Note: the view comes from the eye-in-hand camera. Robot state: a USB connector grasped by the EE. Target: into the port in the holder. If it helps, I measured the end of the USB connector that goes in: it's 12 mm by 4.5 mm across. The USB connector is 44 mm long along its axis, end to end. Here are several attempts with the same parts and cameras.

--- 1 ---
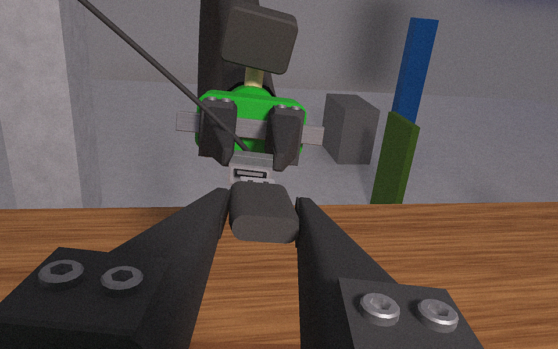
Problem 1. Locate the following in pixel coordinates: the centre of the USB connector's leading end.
(256, 183)

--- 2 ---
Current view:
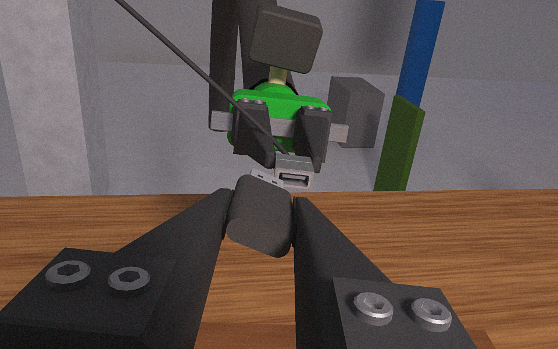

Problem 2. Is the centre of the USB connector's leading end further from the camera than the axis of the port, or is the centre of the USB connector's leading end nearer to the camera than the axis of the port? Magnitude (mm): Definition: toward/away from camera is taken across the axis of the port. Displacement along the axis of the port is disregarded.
8.3 mm nearer

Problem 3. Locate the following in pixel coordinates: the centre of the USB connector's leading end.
(265, 179)

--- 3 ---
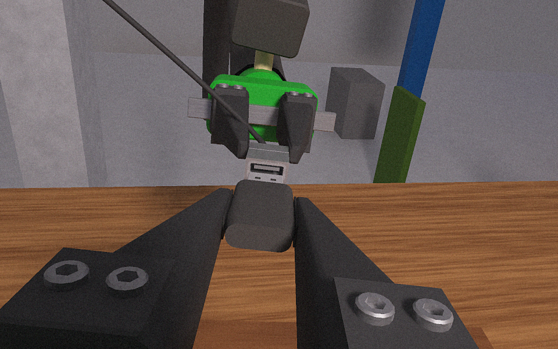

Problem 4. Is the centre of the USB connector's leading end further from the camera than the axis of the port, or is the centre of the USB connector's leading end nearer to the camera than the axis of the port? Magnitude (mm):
0.0 mm

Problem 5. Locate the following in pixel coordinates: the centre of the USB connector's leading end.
(265, 179)

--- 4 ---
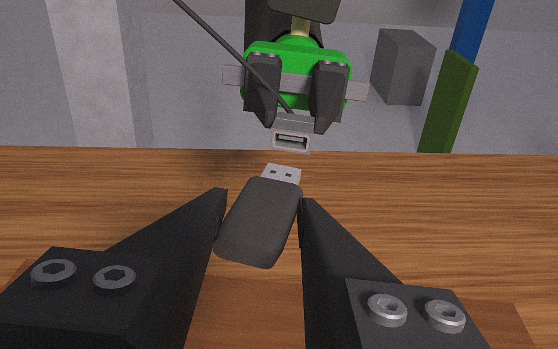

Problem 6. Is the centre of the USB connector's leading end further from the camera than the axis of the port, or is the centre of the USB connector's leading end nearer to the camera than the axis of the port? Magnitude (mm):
4.2 mm further

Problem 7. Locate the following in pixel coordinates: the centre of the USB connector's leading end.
(284, 170)

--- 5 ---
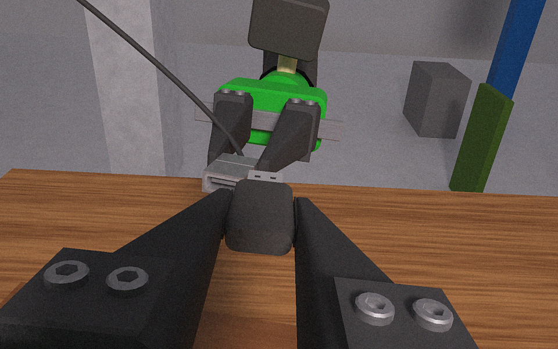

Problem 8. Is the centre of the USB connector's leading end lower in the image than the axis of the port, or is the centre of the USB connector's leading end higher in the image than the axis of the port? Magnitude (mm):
5.7 mm higher

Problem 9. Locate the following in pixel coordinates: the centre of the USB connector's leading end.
(265, 177)

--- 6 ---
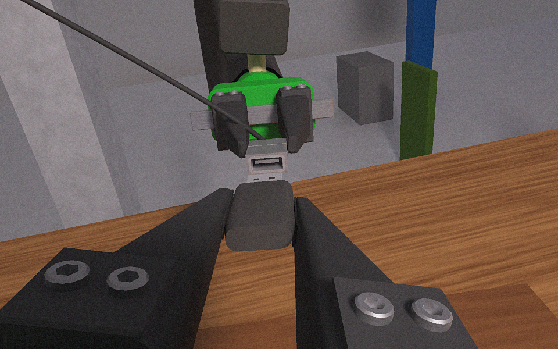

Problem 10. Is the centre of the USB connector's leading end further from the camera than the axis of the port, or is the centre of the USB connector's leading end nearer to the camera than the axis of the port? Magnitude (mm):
0.1 mm further

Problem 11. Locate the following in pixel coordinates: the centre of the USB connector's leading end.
(265, 179)

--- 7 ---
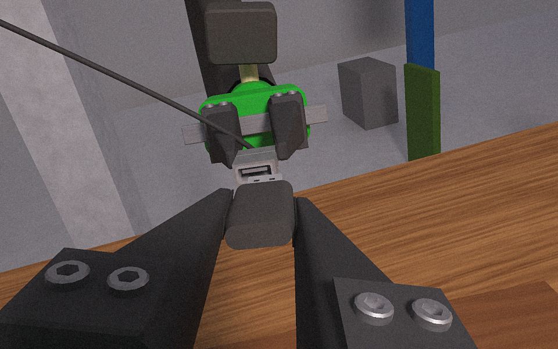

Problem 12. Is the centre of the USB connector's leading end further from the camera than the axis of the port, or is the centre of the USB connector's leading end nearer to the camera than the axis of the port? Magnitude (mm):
1.3 mm nearer

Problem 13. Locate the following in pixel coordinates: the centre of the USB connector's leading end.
(265, 180)

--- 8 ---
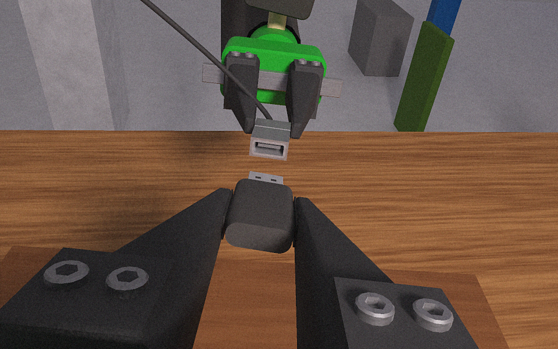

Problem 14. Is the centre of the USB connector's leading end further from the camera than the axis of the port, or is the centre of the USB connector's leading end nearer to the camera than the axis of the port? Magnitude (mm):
2.6 mm nearer

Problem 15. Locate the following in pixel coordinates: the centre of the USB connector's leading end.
(265, 179)
